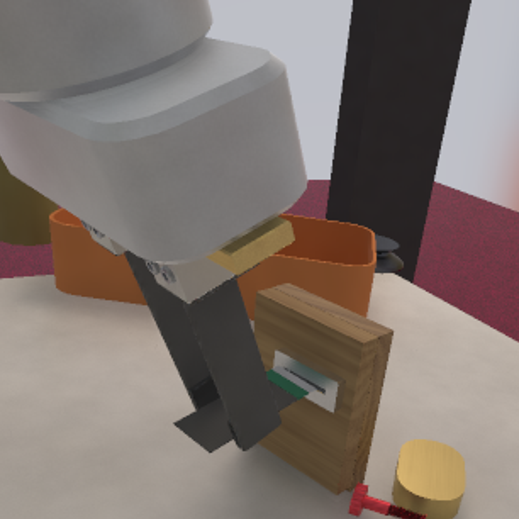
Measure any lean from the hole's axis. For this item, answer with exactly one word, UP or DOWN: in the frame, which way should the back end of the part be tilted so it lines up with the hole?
UP

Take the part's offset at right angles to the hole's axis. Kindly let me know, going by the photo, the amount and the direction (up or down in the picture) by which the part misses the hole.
Up, 2.6 mm

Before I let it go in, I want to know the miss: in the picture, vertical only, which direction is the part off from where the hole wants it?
Up

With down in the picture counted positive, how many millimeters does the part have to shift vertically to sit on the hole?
2.6 mm

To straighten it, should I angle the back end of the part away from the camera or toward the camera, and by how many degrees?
Toward the camera, 8 degrees

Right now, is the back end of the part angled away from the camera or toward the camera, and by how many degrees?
Away from the camera, 8 degrees

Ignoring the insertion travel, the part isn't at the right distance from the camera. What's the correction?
Bring it closer to the camera.

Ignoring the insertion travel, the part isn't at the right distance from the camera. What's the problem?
It's too far from the camera.

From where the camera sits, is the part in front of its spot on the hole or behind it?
behind
